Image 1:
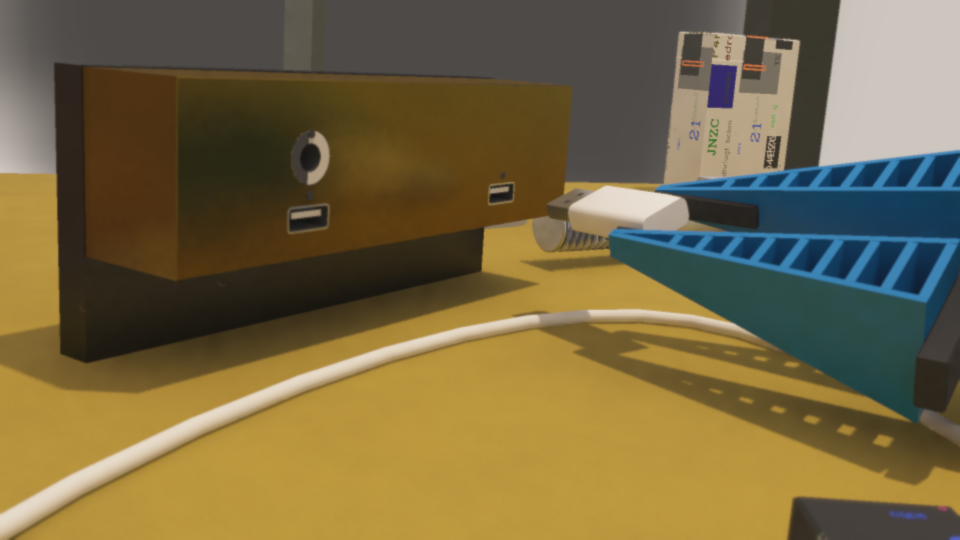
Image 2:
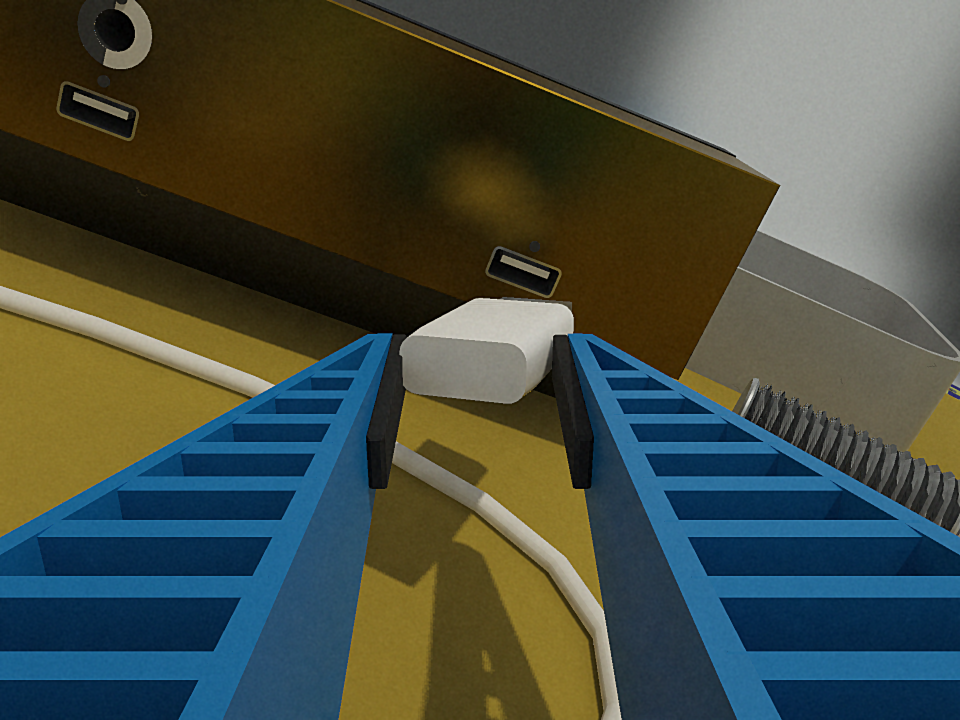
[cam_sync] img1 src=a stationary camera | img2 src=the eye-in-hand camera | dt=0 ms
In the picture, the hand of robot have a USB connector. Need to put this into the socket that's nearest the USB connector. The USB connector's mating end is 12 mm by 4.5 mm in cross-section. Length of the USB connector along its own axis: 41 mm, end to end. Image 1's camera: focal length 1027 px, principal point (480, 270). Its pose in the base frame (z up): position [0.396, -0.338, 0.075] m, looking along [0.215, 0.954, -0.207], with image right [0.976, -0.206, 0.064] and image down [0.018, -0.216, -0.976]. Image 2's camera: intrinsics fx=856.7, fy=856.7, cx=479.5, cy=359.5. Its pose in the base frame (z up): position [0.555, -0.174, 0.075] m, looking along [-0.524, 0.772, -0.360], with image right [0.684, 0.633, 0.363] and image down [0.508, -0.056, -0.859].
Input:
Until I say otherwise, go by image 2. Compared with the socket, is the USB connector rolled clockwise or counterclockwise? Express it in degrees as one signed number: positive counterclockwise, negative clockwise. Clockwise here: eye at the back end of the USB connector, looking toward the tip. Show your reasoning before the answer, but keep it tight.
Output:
Across its tip, its midline runs from (535, 325) to (537, 299)
Matched to the socket, that would run from (531, 324) to (541, 300)
So it's rolled about 21° counterclockwise
So: 21
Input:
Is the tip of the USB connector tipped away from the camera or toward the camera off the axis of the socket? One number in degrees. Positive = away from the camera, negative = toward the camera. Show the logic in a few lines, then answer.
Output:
Tip at (536, 312)
30 mm back along its center line: (486, 350)
If it were straight, that would be at (550, 387)
The difference has a component of 41.9 px toward the camera
At about 6.82 px/mm, that's 41.9 / 6.82 = 6.1 mm
Its back end leans asin(6.1 / 30) = 12° that way, so its tip points away from the camera
So: 12
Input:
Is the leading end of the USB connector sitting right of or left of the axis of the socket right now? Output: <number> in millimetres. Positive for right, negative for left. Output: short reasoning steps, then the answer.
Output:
Tip at (536, 312), socket at (523, 272)
Gap along the axis ≈ 20.3 mm
Pushed straight in, it lands at (529, 276)
Its miss has a component of 5.6 px right
Scale that way ≈ 5.31 px/mm
Offset = 5.6 / 5.31 = 1.1 mm
So: 1.1
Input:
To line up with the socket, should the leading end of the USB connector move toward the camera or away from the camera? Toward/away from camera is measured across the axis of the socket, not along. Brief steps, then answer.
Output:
Image 2: tip at (536, 312), socket at (523, 272)
Image 1: tip at (562, 203), socket at (501, 193)
Let g be the gap along the axis, d the offset away from image 2's camera, and s the offset to the right in image 2
s ≈ 1.1 mm
In image 2 it looks 6.9 mm out along the axis: 0.29 g + 0.96 d - 0.01 s = 6.9
In image 1 it looks 17.8 mm out along the axis: 0.84 g + 0.36 d + 0.41 s = 17.8
Solving: g = 20.2 mm, d = 1.1 mm
So: Toward
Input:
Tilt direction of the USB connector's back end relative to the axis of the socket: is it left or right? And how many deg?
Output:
Left, 15°
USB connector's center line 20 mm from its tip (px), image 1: (610, 211)
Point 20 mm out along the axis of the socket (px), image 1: (559, 202)
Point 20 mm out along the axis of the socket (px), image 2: (529, 307)
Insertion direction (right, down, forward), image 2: [0.00, -0.39, 0.92]
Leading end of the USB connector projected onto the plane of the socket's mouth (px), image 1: (504, 193)
